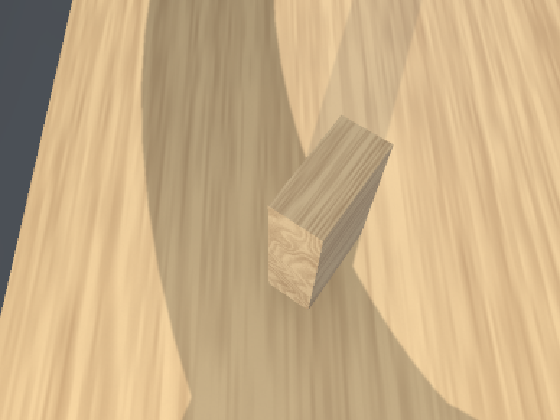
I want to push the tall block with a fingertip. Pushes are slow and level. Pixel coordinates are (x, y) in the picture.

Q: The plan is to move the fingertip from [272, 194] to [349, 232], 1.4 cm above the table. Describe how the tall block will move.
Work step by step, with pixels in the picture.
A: In the picture, it goes mostly right.
The center of mass is at [323, 222]. Projected to the push's height, it's at [318, 246].
The push's line passes above the center of mass.
Pushing right, above the center of mass, turns it clockwise.
Answer: It slides, and turns clockwise by about 55° (seen from above).
